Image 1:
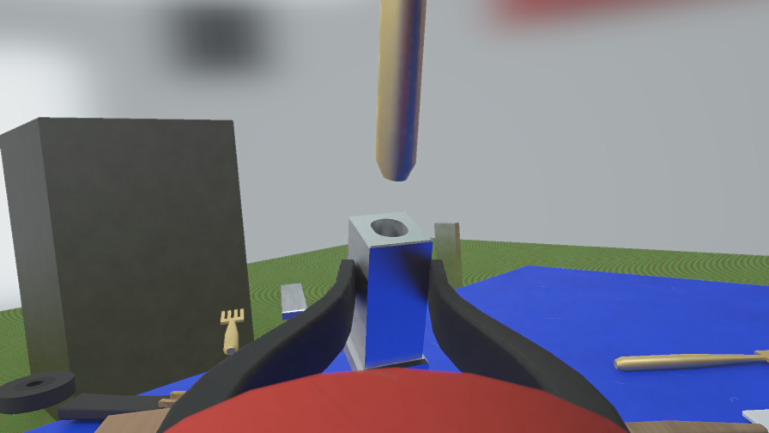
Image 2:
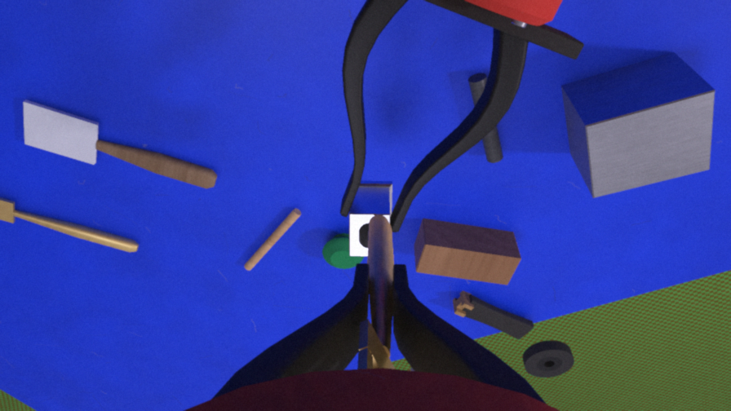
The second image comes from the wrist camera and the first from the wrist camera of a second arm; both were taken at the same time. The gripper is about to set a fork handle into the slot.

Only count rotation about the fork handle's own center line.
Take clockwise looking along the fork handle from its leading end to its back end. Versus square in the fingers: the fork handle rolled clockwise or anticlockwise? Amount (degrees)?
26° clockwise
